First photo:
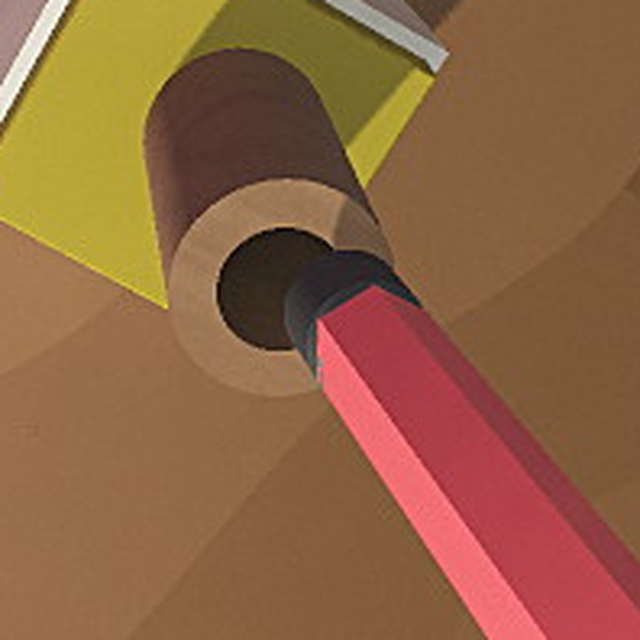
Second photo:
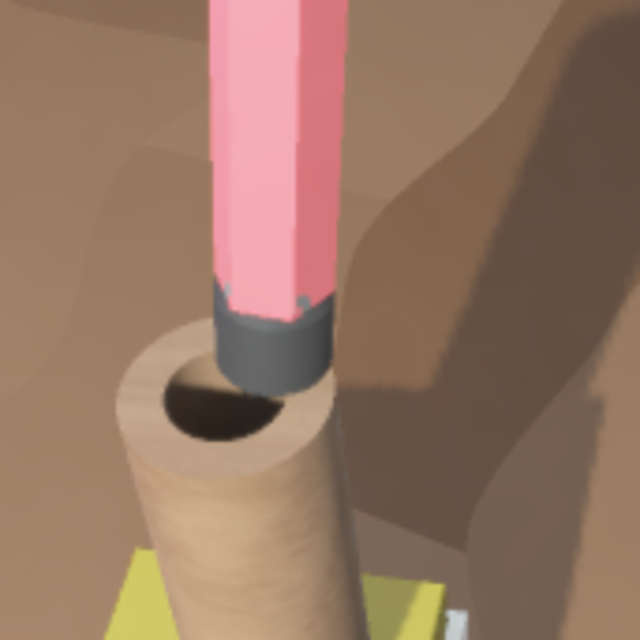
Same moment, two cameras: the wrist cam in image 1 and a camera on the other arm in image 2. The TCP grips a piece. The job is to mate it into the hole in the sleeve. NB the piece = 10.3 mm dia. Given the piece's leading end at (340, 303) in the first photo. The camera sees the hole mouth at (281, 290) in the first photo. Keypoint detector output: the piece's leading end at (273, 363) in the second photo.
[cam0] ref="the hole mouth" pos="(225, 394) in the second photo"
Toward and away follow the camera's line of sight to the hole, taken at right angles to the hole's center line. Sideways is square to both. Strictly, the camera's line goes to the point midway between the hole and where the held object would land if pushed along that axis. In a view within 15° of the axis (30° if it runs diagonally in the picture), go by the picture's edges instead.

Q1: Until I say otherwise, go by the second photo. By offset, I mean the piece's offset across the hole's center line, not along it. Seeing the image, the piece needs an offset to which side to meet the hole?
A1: The left
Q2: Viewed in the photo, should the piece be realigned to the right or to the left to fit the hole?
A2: Left
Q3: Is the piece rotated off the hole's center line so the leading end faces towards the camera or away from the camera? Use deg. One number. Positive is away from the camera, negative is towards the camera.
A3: -1
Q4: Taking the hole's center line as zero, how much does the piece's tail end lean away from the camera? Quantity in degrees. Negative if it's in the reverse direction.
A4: 1
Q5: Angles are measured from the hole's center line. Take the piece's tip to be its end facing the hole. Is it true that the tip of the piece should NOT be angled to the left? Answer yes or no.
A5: yes
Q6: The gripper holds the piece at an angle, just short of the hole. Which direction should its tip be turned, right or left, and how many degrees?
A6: Right, 8 degrees
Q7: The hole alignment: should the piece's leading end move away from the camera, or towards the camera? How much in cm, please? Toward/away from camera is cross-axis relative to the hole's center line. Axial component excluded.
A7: 0.0 cm
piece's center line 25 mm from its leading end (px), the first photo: (428, 421)
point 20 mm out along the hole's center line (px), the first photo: (309, 379)
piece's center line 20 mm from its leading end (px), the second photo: (275, 179)
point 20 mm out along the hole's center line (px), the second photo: (189, 222)
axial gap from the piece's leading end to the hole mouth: 0.2 cm
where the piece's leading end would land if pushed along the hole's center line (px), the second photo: (276, 382)
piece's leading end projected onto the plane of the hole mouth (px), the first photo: (336, 293)
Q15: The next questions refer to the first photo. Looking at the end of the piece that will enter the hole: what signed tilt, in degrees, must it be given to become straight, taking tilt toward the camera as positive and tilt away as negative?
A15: -3°
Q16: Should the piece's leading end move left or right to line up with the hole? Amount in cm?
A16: 0.4 cm left
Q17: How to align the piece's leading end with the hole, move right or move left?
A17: left
